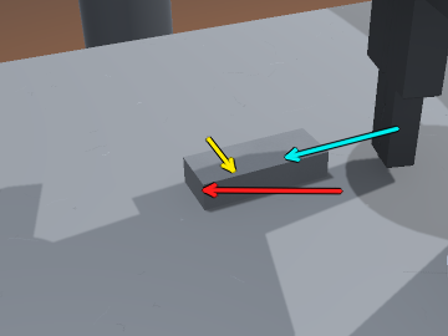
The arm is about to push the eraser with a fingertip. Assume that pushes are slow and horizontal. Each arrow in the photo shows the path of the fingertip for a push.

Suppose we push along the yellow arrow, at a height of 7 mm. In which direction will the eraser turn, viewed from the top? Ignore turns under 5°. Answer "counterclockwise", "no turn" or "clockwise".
counterclockwise
